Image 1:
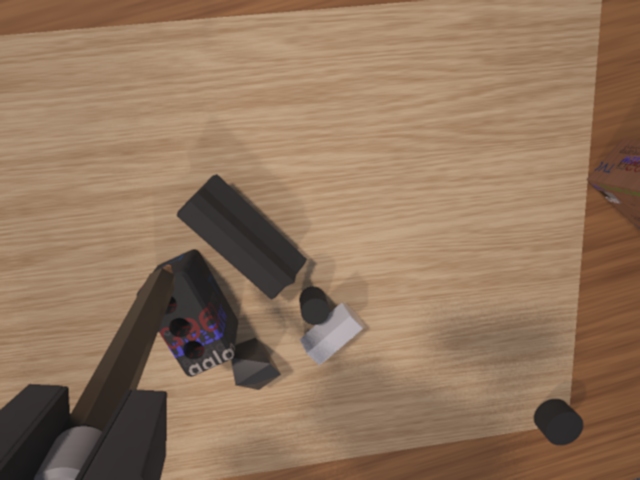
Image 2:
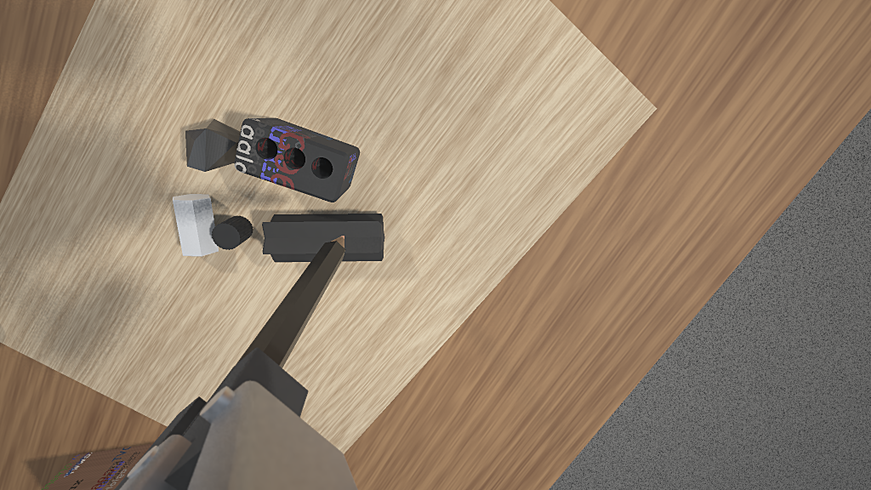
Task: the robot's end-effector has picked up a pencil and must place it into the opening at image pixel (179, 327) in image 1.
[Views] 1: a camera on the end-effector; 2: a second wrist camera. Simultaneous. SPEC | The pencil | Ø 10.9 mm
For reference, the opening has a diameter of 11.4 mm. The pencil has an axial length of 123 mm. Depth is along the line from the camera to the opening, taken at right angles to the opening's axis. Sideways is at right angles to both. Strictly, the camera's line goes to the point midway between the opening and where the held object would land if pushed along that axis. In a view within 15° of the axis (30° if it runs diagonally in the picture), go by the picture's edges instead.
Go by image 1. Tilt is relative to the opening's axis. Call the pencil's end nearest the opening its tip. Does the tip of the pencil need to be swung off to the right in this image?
Yes.
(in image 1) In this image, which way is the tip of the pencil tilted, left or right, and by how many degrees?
Left, 3 degrees
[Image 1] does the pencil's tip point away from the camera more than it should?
yes
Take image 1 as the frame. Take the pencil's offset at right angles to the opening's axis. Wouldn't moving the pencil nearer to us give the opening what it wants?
No
